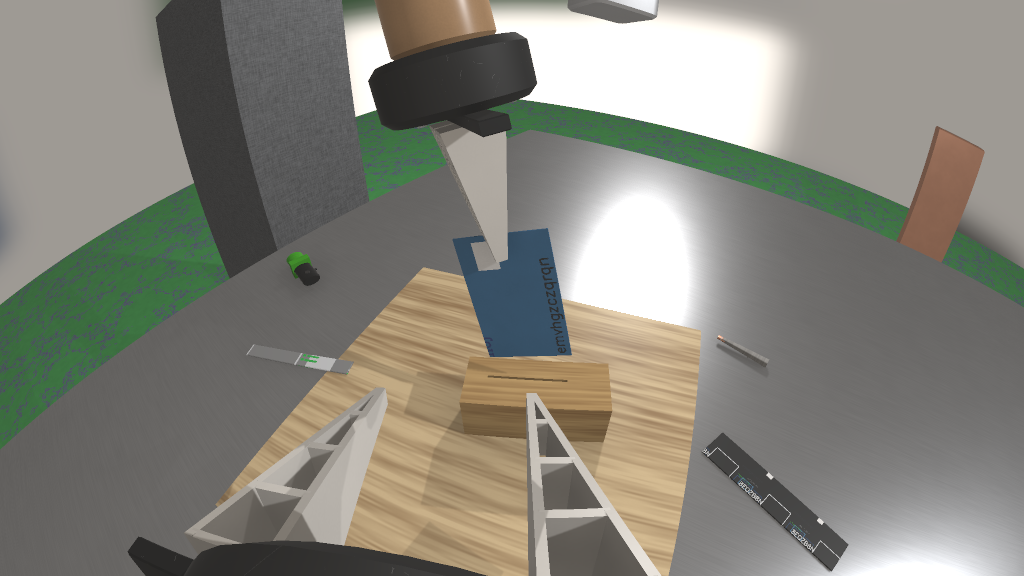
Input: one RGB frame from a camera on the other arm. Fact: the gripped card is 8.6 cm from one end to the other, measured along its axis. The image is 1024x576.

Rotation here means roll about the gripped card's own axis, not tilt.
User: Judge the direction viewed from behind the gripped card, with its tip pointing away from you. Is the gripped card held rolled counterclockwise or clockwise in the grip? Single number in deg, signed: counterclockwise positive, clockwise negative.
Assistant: -30.0
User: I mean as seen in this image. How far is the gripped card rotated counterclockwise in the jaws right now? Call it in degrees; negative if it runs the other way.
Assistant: -30.0
